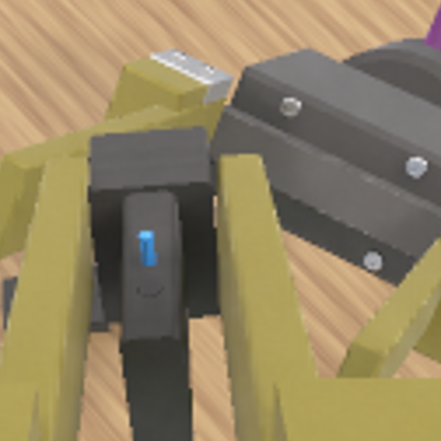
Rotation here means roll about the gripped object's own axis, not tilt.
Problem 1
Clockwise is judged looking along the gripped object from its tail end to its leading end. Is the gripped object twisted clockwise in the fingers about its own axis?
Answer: no
